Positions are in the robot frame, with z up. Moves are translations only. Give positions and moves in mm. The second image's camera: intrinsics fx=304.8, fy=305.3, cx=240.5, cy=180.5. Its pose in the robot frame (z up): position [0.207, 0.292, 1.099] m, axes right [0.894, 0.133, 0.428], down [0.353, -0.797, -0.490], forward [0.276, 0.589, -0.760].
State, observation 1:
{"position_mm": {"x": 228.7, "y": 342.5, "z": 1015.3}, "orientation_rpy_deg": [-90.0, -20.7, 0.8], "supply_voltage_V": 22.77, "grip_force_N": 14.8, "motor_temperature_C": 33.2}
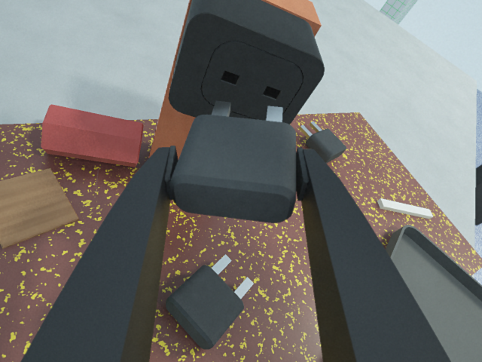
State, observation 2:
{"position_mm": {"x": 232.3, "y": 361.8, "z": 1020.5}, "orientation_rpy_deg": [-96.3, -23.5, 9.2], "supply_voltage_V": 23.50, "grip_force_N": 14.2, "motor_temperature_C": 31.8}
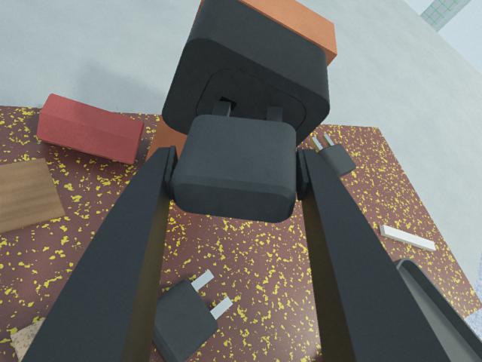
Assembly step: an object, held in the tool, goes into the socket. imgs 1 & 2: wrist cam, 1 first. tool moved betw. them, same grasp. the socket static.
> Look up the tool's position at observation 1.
{"x": 228.7, "y": 342.5, "z": 1015.3}

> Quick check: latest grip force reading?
14.2 N
